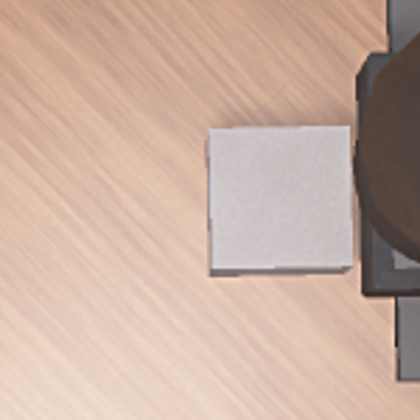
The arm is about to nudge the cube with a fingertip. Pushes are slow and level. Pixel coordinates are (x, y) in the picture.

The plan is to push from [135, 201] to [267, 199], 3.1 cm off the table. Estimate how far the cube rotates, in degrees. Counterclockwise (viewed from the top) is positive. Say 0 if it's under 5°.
0
